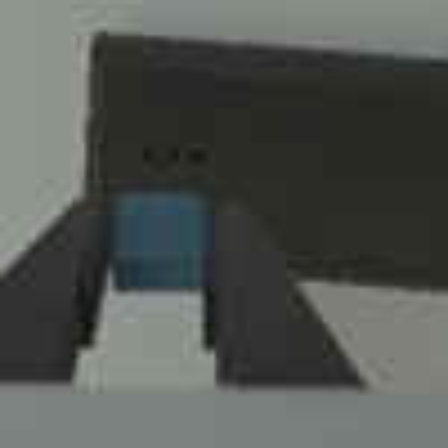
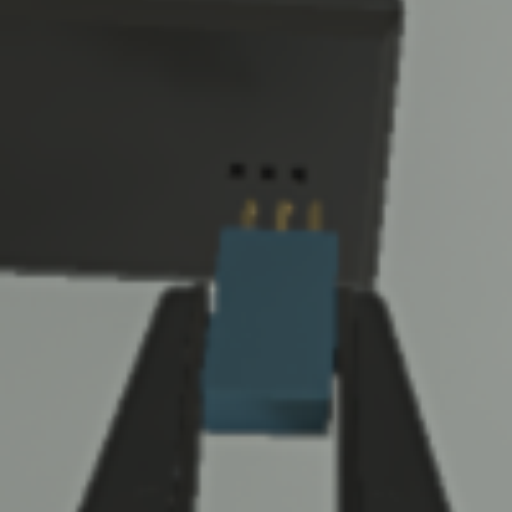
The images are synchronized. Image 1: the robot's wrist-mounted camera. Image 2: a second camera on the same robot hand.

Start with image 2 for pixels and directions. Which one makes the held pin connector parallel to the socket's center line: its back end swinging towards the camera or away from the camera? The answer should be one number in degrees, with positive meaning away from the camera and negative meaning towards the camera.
-2.6

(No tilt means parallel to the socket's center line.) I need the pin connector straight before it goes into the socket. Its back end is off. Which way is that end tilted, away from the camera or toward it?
Away from the camera.

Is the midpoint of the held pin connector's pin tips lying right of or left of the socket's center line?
right

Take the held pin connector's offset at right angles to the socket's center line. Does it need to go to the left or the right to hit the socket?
left

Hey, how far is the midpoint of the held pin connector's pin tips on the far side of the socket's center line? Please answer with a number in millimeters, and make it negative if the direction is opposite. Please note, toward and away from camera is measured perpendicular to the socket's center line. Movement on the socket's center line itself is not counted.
-1

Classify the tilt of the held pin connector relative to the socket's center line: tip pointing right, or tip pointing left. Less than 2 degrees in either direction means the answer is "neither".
right
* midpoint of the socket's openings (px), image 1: (174, 156)
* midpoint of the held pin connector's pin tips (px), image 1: (159, 193)
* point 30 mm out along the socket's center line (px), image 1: (149, 258)
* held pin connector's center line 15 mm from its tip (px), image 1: (158, 237)
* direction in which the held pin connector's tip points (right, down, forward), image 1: [0.01, -0.30, 0.95]
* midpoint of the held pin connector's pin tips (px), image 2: (283, 206)
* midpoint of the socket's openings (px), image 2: (267, 173)
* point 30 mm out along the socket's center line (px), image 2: (280, 381)
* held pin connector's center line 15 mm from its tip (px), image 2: (274, 318)
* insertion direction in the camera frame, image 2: [-0.05, -0.29, 0.96]
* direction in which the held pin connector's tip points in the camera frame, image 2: [0.03, -0.34, 0.94]
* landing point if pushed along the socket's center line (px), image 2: (279, 158)
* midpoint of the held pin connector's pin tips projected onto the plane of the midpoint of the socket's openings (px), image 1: (165, 168)
